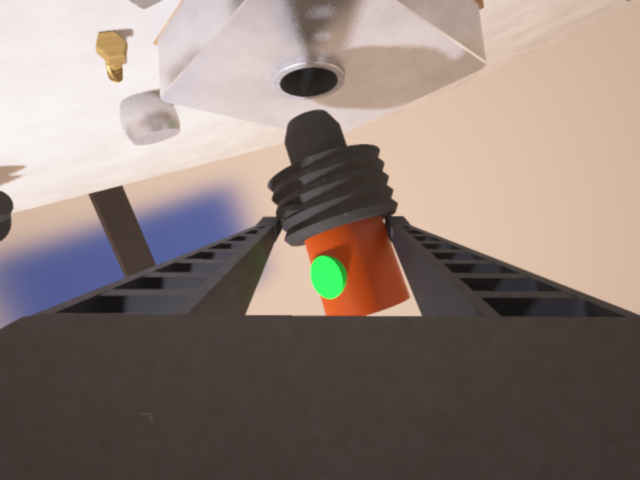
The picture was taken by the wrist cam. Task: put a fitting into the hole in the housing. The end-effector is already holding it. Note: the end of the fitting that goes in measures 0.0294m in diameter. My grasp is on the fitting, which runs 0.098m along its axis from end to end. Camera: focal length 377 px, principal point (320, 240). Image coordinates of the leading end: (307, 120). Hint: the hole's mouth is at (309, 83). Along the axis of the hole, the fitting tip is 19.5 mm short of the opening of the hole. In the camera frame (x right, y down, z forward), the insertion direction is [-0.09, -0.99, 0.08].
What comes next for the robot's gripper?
Swing the fitting's back end 12° left, pivoting on its leading end. Shift the fitting 2.4 mm right. Then guide it straight in.

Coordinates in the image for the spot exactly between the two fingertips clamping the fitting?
(333, 223)

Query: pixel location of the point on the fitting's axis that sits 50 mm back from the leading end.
(338, 214)

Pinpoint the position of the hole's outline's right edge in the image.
(338, 80)

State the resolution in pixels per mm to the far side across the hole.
1.0

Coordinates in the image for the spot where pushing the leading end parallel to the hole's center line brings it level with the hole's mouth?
(304, 83)
